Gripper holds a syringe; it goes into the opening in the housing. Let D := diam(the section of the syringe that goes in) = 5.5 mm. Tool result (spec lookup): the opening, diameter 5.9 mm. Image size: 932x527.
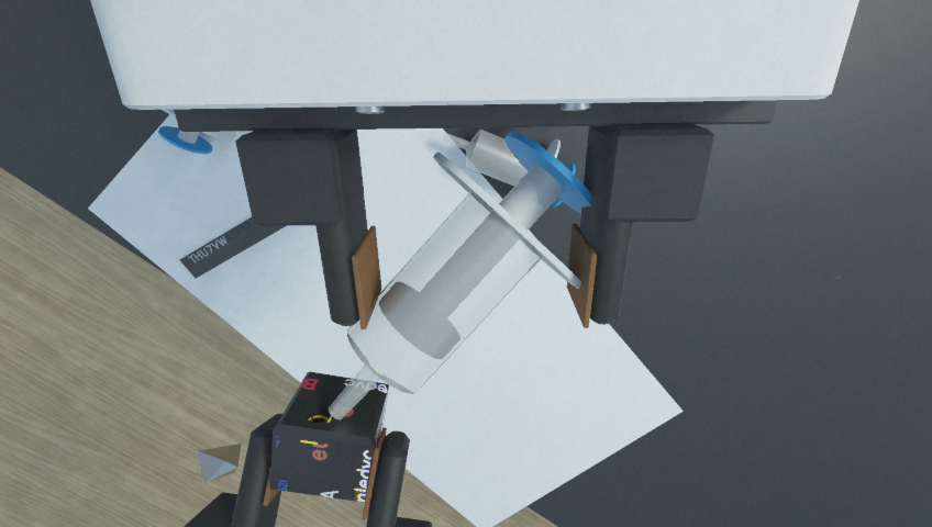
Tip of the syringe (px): (335, 413)
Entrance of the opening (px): (318, 414)
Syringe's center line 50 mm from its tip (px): (467, 267)
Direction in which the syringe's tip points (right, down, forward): [-0.67, 0.74, 0.08]
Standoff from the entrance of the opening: 1.6 mm
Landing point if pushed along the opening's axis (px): (334, 418)
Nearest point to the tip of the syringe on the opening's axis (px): (319, 409)
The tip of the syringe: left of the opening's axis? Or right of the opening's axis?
Right
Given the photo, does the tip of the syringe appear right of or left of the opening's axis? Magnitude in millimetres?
Right, 4.0 mm
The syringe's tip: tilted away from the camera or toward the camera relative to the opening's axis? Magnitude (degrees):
Toward, 4°
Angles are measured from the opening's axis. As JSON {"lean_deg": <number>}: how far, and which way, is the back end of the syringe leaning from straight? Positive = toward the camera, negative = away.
{"lean_deg": -4}
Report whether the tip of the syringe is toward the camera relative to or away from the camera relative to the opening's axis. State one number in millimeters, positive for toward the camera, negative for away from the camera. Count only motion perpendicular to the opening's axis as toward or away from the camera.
1.2
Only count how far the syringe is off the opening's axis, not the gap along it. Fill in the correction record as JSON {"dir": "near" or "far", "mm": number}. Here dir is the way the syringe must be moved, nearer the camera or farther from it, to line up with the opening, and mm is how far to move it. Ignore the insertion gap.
{"dir": "far", "mm": 1.2}
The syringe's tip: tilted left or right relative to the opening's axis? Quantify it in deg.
Left, 34°
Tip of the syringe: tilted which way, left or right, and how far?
34° to the left
